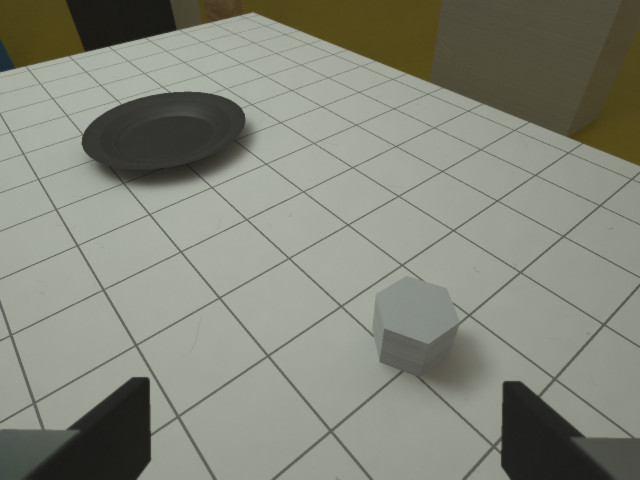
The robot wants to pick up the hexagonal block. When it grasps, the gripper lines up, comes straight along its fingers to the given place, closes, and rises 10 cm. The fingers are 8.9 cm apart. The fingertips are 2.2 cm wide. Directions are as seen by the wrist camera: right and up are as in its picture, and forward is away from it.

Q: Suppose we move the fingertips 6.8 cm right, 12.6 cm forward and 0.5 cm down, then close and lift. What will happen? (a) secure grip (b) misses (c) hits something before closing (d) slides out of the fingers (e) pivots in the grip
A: a

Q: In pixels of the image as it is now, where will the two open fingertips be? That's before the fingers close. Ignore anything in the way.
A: (364, 332) and (528, 333)

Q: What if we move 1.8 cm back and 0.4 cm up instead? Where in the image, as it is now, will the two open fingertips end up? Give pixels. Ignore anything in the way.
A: (120, 435) and (535, 441)

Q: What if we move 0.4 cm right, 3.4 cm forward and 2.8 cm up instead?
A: (203, 294) and (469, 296)
